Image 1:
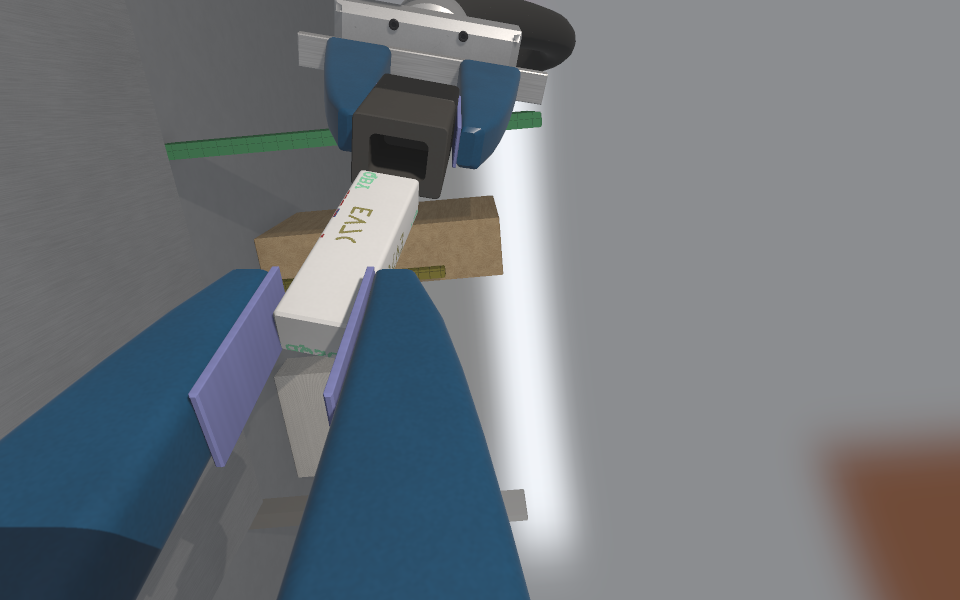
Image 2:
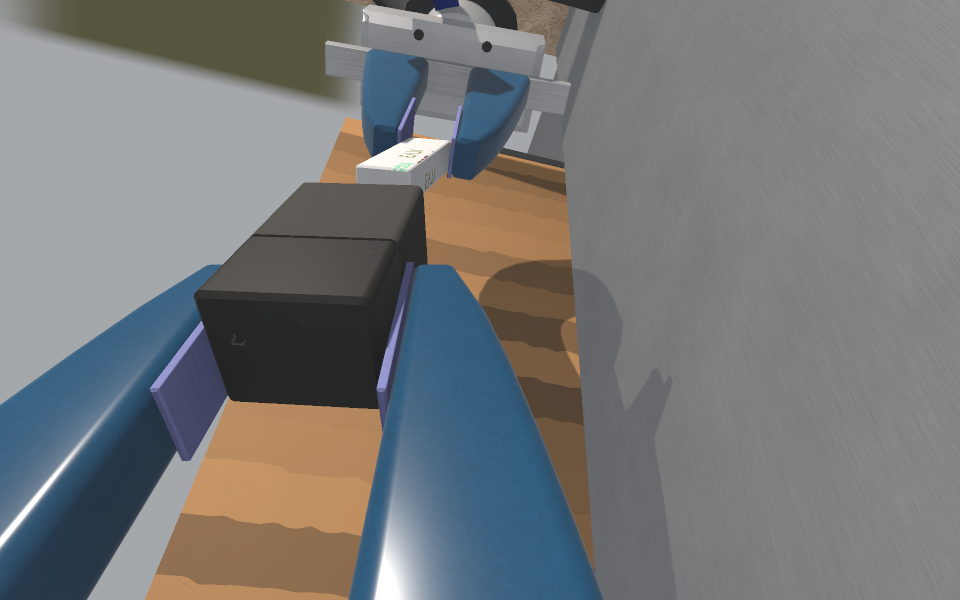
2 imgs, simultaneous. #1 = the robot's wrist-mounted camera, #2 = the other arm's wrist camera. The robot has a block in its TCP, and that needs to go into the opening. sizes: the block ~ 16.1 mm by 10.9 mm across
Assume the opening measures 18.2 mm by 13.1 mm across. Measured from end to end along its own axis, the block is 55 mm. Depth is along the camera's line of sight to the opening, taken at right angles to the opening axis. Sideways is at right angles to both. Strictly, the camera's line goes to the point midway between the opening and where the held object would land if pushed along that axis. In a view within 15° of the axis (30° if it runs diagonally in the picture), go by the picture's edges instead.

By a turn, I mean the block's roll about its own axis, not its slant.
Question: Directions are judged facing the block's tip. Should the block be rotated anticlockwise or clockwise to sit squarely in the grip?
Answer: clockwise
